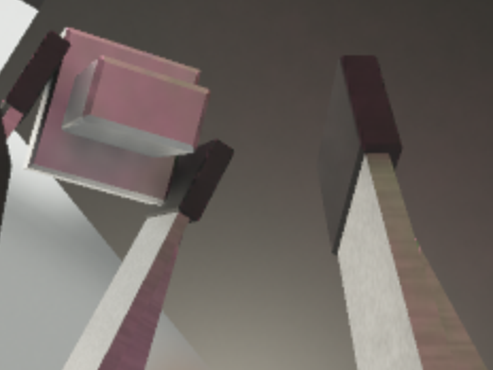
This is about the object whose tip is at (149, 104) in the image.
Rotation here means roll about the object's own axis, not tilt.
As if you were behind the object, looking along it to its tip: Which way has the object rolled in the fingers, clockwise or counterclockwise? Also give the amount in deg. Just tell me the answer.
16° clockwise
